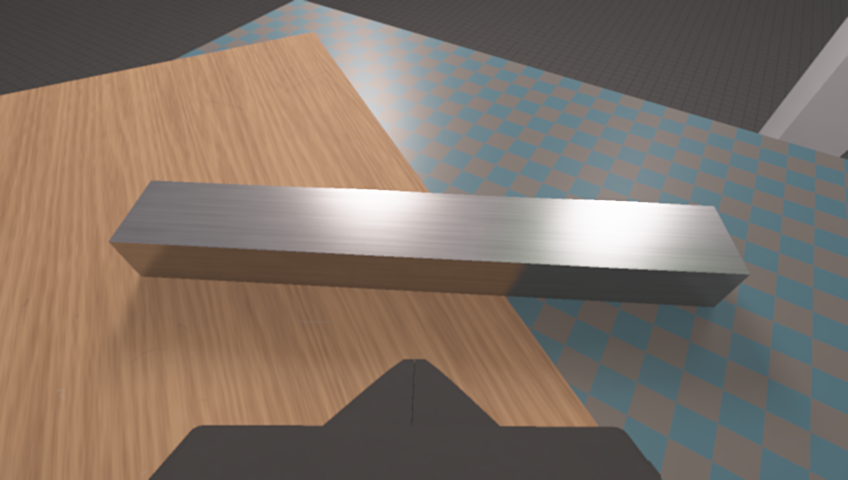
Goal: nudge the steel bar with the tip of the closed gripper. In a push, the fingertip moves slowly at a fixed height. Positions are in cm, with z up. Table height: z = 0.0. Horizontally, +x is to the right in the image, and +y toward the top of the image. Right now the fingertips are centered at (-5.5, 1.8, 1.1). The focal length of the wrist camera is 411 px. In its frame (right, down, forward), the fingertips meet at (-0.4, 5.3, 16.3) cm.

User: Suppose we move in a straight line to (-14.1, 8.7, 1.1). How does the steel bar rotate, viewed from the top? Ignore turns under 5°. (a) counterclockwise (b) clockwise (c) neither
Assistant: b

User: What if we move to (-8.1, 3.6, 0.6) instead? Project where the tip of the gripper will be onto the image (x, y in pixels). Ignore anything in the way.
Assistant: (353, 337)

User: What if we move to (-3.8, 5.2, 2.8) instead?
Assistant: (455, 279)
